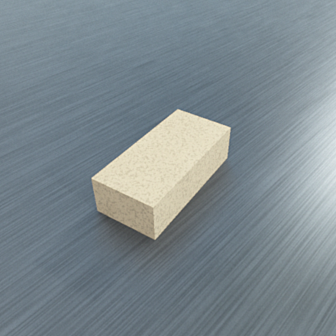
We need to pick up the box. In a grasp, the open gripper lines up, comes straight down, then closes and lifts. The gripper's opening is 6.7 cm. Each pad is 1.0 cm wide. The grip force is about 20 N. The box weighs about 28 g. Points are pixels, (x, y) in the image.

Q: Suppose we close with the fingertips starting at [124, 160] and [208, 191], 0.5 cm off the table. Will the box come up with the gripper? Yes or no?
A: Yes
